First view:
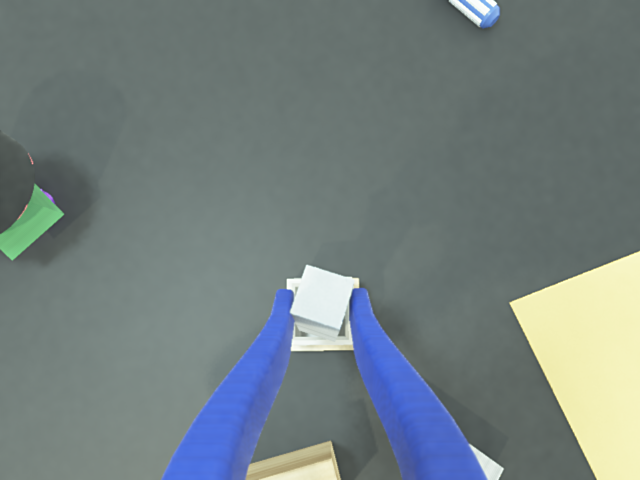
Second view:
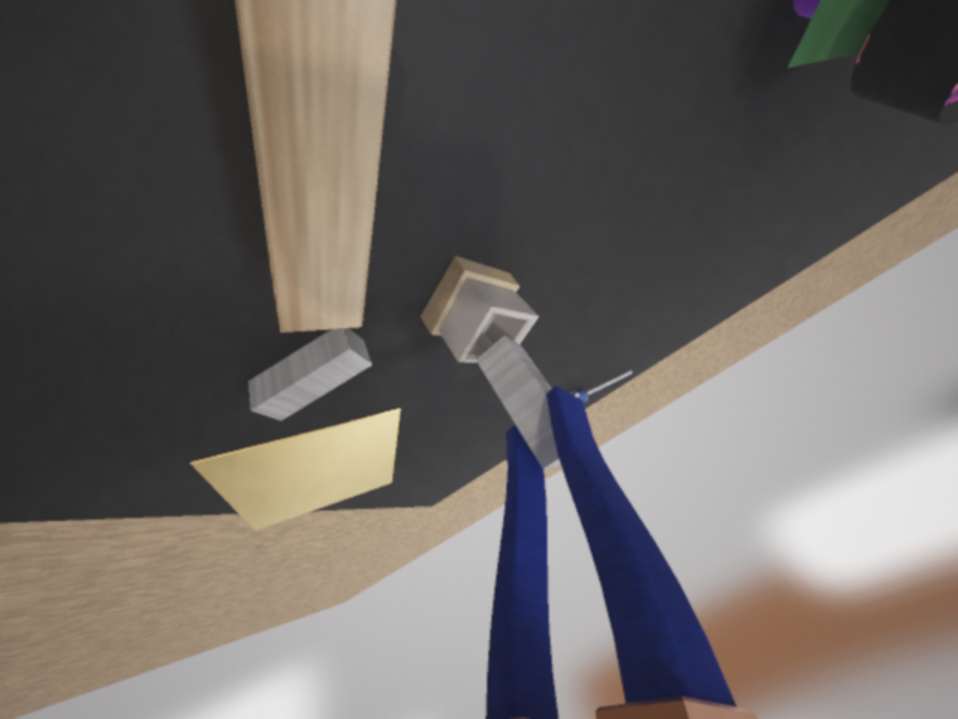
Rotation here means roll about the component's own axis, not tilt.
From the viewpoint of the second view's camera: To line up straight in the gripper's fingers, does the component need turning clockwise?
No

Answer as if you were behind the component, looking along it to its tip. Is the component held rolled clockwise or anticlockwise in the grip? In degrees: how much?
Clockwise, 18.6 degrees

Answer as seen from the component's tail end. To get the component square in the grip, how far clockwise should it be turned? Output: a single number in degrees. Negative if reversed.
-18.6
